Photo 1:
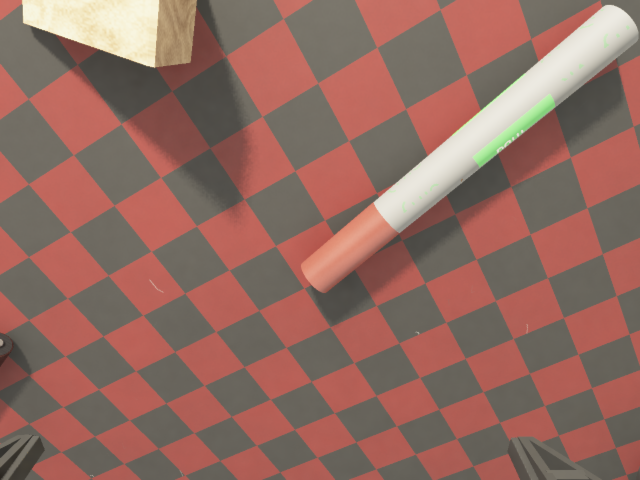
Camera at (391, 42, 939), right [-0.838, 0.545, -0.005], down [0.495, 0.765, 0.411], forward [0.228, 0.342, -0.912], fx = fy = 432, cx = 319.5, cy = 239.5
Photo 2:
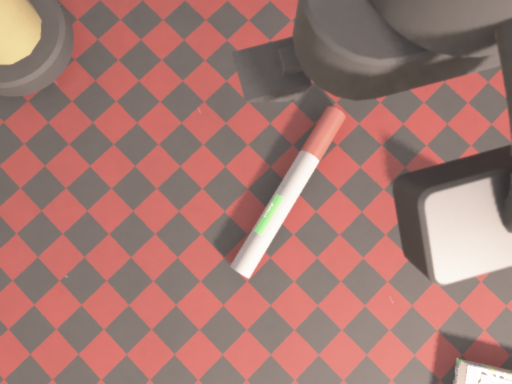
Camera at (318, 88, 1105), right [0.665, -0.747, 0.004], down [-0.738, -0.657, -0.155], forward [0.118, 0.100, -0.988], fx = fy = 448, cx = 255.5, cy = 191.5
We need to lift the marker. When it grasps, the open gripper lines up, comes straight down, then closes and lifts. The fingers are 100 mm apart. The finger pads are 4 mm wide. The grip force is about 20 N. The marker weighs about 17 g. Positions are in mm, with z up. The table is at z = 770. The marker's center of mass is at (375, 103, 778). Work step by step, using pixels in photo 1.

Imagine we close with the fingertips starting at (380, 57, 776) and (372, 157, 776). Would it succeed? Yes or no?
Open fingertips: (372, 66) and (508, 266)
Their height above the table: 6 mm
Way in: clear.
The fingers overlap it by 10 mm from their tips.
Width at the pads: 16 mm
Once gripped, the pads press on it about 5° from head-on.
Weight: about 17 g
Center of mass: (447, 167), 2 mm horizontally from the middle of where it's gripped
The pads can hold that.
Answer: Yes
